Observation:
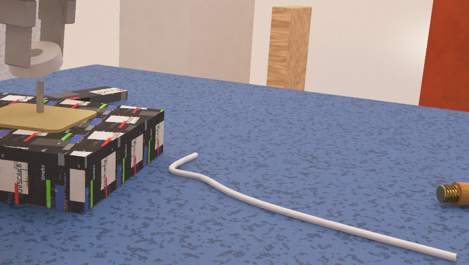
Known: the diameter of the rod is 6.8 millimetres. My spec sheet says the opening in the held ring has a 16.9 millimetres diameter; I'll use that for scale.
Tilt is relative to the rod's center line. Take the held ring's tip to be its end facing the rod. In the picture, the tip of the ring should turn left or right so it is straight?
left

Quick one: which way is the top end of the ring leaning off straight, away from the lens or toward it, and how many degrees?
Toward the lens, 18°

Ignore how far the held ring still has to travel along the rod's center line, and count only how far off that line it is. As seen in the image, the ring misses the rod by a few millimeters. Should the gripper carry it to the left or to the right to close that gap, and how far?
To the right, 2.5 mm
